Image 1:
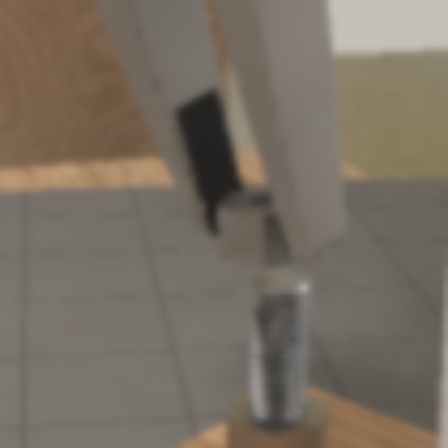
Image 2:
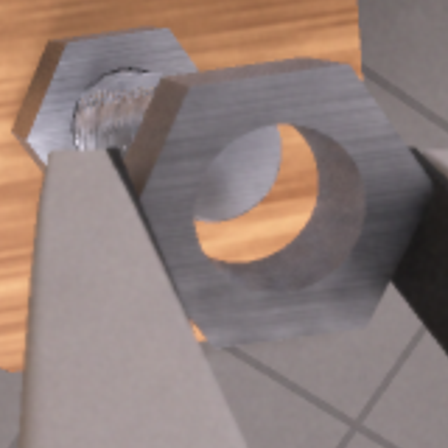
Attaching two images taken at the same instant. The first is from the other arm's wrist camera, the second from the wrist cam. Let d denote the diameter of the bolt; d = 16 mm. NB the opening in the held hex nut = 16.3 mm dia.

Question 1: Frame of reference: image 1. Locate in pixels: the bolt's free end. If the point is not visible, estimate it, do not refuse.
(281, 280)

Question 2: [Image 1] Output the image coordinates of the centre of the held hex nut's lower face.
(274, 251)

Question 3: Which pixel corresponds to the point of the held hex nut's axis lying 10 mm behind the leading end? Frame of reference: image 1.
(272, 213)

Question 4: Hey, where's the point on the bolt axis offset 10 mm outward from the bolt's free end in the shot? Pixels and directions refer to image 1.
(282, 244)

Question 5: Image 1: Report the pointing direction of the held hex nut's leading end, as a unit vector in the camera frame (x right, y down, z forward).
[0.05, 0.94, 0.34]

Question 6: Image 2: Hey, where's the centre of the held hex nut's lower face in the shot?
(241, 187)

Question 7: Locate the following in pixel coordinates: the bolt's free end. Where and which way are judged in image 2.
(217, 156)

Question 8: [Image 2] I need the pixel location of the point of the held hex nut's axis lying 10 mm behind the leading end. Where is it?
(269, 203)

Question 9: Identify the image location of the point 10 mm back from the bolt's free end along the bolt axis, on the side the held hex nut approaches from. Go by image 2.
(250, 167)

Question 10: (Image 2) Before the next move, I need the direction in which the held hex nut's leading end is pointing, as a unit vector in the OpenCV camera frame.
[0.00, -0.21, 0.98]

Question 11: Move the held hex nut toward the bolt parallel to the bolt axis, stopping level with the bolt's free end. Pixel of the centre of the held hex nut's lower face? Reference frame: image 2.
(213, 176)

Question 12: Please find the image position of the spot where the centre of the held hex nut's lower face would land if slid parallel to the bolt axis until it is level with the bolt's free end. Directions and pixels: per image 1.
(273, 282)

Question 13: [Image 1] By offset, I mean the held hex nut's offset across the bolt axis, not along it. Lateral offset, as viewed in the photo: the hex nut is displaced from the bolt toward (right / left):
Left

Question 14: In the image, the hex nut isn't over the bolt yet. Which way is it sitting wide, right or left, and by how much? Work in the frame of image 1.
Left, 2 mm

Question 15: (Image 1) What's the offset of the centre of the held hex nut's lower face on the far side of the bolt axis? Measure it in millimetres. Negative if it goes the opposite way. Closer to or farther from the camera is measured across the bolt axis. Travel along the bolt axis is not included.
-1

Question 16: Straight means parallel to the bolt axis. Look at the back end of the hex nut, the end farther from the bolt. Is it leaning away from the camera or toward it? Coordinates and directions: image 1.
Away

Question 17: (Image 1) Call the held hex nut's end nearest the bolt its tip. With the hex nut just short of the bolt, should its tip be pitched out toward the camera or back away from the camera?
Back away from the camera

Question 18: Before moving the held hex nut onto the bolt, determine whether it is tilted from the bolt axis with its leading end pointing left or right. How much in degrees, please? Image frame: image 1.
Right, 4 degrees

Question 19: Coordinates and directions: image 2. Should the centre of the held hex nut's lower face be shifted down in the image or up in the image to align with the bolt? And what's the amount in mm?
Up, 2 mm
